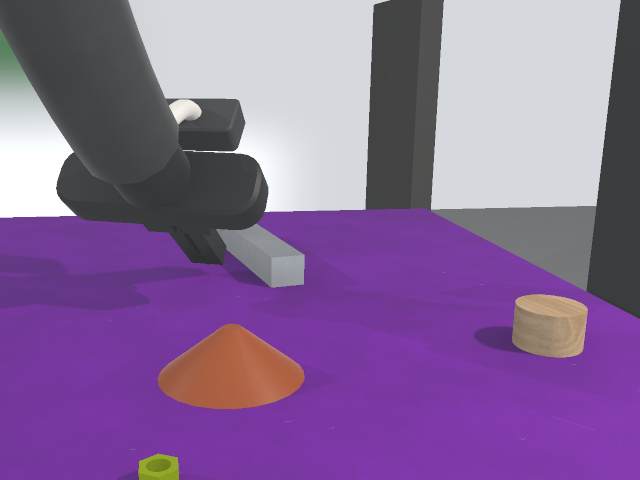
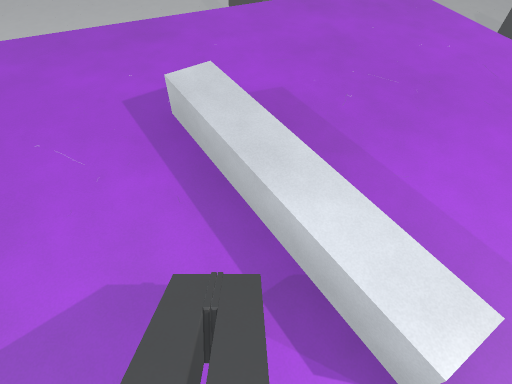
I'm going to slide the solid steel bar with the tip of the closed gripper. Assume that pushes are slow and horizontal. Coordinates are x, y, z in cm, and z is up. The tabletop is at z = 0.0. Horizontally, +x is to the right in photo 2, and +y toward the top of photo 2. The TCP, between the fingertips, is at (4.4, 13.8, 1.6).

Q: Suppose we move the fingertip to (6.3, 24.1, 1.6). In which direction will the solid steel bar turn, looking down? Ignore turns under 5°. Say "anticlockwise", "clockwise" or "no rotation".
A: clockwise

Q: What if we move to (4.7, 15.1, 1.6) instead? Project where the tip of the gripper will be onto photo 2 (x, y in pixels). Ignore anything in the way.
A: (228, 257)

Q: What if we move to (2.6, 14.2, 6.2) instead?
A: (122, 195)

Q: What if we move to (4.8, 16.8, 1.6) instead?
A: (232, 219)
